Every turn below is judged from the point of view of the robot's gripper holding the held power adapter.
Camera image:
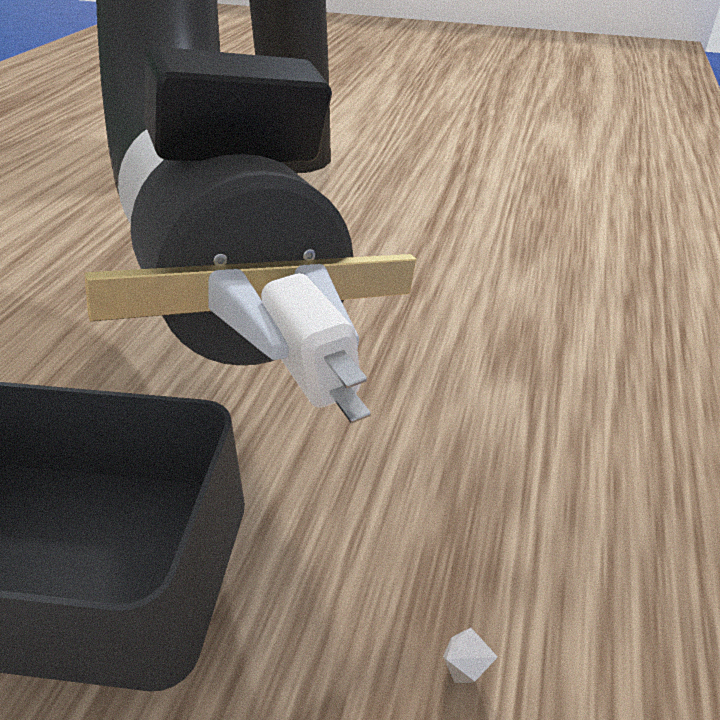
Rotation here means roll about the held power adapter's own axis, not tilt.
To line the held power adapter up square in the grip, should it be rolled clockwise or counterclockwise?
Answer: counterclockwise
